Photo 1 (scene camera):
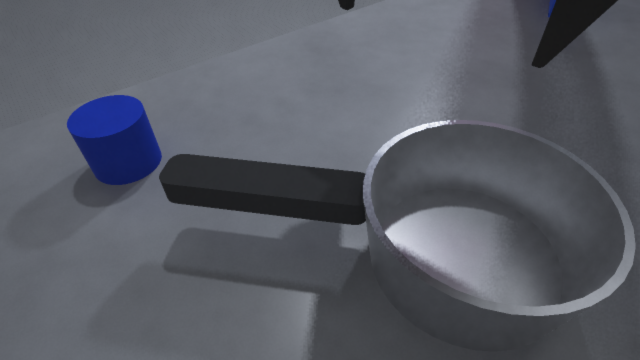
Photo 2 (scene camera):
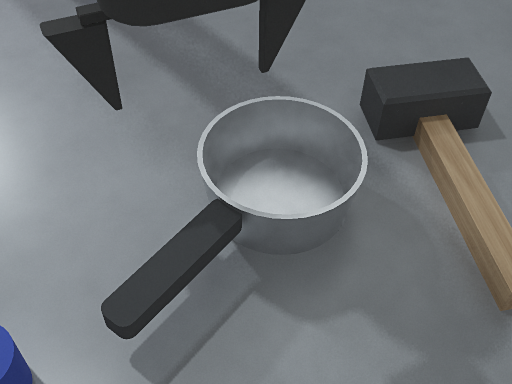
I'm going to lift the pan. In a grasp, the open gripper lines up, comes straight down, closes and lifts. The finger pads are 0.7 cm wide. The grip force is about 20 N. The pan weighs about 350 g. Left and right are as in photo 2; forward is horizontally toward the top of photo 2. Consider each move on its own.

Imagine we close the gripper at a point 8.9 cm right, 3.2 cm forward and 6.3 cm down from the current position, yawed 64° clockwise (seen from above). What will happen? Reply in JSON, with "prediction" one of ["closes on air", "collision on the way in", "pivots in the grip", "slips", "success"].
{"prediction": "slips"}

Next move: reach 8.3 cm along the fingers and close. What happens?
It swings in the fingers, since they grip too far from its center of mass.

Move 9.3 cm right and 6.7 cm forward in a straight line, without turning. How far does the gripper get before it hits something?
All the way

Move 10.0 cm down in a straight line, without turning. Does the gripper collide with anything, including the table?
Yes.
